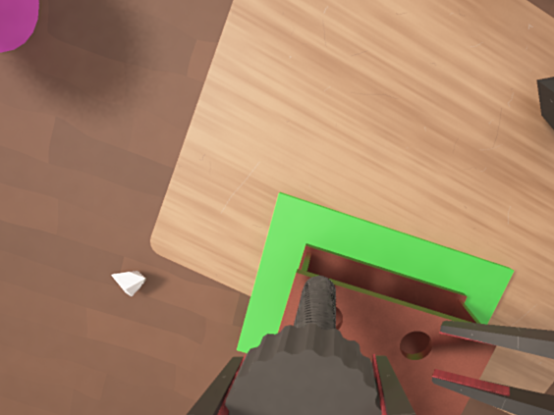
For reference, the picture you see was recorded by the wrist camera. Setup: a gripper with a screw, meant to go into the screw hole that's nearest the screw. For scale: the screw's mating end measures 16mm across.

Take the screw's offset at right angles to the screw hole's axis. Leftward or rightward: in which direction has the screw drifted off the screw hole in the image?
Leftward
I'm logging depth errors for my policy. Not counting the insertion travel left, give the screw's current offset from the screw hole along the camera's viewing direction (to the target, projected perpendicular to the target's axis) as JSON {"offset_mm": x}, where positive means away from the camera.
{"offset_mm": -15.5}
